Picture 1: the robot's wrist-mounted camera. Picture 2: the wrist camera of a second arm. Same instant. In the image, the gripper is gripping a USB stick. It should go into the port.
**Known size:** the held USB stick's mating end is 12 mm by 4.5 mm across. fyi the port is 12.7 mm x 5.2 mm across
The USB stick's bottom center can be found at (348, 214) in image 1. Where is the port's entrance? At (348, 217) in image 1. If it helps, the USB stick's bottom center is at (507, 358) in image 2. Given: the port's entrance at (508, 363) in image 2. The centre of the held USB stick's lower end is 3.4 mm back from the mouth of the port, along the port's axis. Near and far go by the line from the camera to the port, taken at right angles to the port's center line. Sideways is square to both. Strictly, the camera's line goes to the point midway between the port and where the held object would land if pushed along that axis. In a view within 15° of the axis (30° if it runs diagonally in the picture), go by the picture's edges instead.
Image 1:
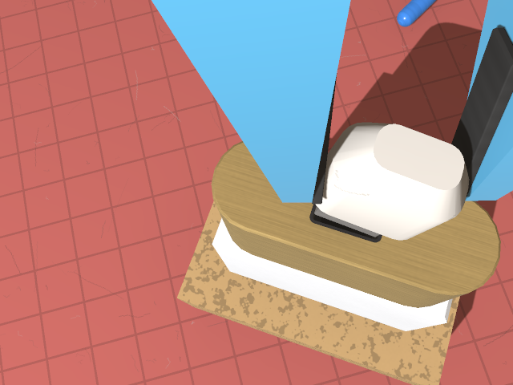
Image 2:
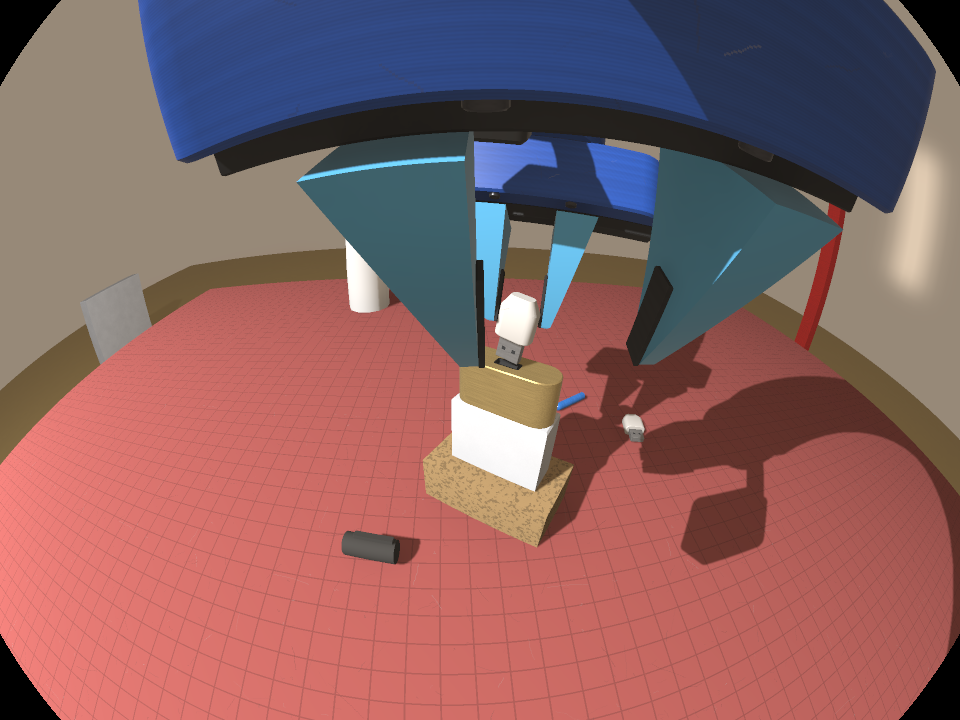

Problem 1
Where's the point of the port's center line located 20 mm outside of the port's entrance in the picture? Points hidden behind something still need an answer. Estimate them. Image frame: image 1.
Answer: (362, 184)
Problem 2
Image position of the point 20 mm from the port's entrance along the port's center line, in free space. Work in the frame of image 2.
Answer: (511, 326)
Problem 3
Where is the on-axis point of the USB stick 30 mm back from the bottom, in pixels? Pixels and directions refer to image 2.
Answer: (522, 302)
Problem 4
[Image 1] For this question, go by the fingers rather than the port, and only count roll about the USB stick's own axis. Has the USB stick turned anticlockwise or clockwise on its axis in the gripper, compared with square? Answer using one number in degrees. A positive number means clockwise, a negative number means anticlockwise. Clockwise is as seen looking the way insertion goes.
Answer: 20
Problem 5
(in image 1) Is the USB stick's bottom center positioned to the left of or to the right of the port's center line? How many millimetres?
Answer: Left, 0.2 mm
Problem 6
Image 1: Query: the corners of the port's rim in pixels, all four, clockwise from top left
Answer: (319, 194), (384, 214), (377, 240), (311, 219)
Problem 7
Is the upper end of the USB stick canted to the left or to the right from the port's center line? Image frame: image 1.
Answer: Right
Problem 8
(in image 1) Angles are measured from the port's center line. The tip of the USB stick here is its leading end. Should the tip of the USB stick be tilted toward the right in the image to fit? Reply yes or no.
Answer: yes
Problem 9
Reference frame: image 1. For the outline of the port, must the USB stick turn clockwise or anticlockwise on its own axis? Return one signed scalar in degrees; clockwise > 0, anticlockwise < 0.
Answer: -1
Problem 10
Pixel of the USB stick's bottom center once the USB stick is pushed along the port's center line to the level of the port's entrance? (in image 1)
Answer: (346, 219)
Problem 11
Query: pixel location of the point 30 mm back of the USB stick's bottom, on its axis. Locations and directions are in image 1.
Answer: (410, 163)
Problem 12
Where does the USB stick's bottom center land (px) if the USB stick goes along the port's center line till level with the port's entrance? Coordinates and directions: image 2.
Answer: (507, 364)
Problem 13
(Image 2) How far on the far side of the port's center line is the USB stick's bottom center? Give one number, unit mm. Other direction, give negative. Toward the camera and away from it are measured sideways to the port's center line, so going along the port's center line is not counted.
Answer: -0.4
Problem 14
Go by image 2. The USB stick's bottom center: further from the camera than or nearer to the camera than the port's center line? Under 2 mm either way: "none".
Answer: none
